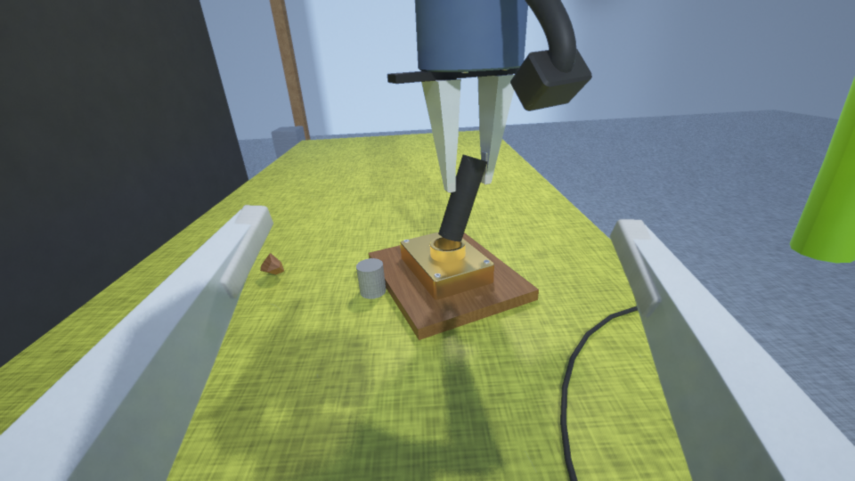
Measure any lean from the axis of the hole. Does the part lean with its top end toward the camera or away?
away
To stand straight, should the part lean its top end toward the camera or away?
toward
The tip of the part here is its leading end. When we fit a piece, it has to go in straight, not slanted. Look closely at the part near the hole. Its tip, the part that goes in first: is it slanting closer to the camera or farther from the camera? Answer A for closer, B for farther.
A
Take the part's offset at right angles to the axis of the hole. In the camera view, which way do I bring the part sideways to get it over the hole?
To the left
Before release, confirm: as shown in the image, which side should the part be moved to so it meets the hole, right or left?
Left
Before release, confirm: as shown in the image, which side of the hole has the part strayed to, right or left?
Right
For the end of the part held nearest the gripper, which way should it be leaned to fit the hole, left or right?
left
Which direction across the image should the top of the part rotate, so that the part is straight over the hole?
Left
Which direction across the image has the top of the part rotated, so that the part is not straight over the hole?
Right
